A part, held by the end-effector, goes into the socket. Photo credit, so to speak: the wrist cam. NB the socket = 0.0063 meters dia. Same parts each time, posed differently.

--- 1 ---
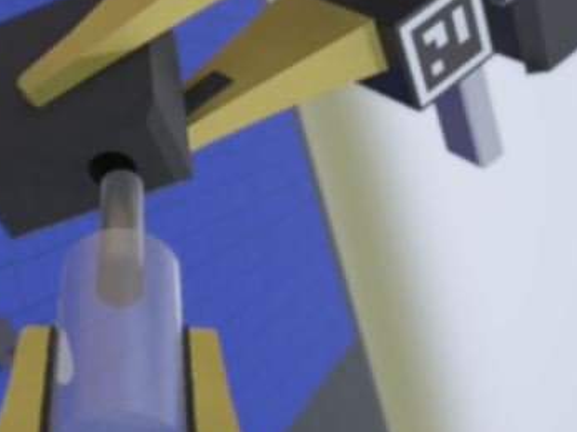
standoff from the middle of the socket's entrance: 3 mm

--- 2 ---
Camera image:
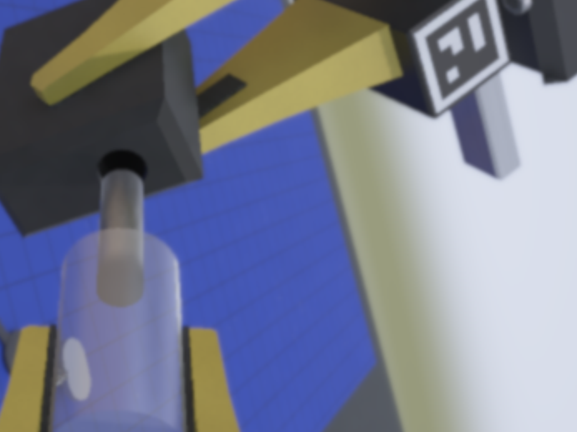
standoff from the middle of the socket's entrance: 3 mm

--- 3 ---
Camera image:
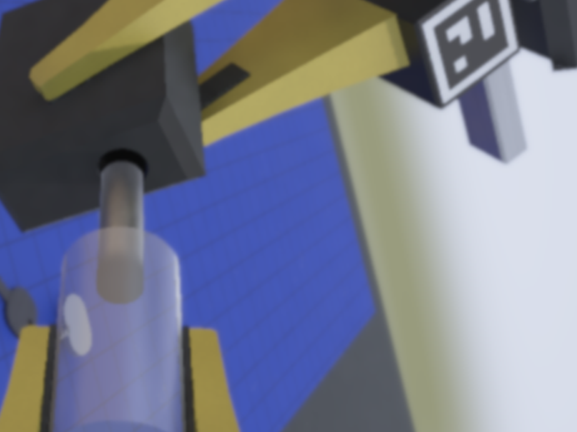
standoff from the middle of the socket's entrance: 2 mm

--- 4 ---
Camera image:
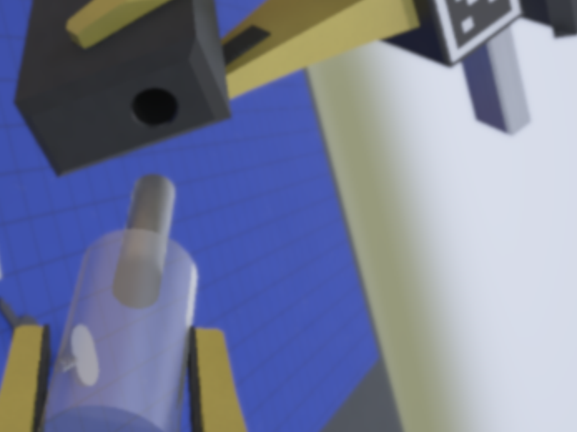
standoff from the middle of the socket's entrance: 14 mm

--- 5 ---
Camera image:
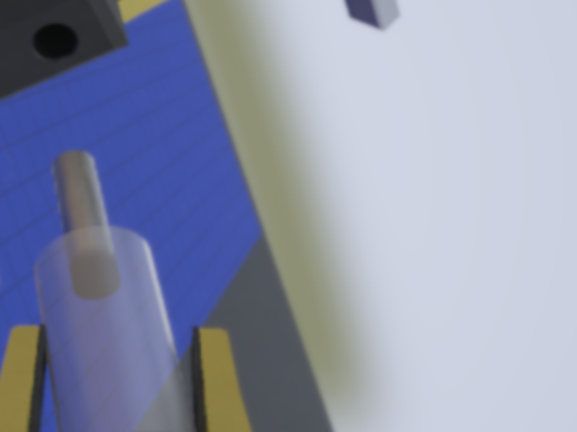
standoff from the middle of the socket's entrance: 24 mm

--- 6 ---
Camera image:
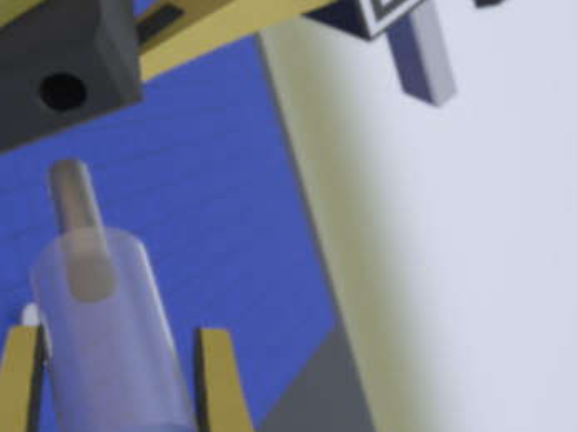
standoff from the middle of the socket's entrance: 12 mm

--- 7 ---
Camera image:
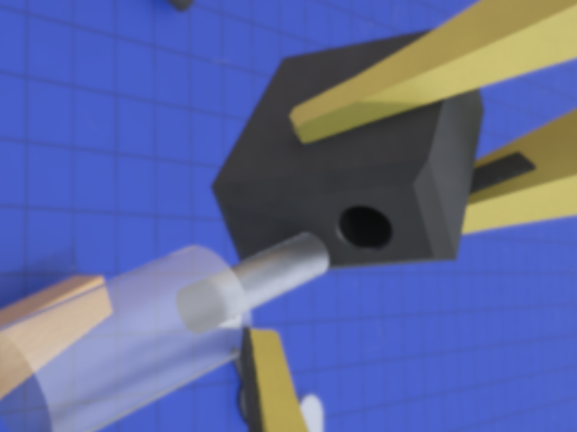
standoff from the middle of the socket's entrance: 2 mm
